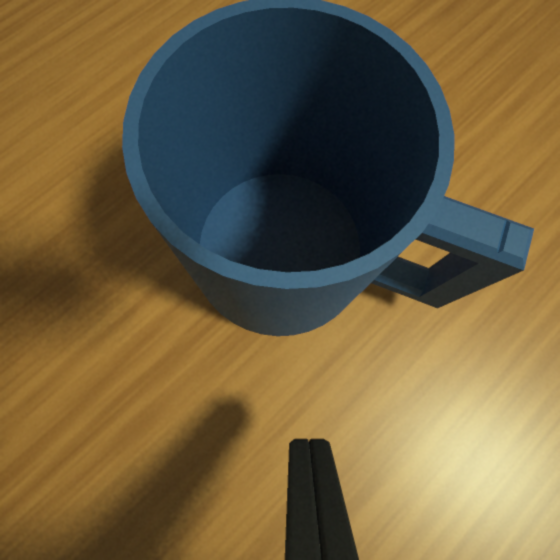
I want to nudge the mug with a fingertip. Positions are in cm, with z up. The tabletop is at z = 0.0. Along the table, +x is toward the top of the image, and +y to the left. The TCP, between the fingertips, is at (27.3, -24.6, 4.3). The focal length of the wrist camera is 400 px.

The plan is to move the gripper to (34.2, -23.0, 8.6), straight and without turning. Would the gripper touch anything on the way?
Yes.

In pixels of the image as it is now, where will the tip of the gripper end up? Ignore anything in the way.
(250, 152)

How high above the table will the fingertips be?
8.6 cm
